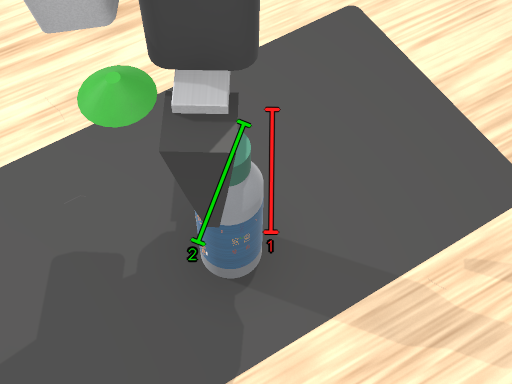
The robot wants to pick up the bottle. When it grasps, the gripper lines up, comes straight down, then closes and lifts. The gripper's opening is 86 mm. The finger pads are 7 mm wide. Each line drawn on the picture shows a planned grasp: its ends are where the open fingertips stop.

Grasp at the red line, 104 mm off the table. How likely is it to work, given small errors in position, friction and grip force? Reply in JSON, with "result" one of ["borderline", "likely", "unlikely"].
{"result": "unlikely"}
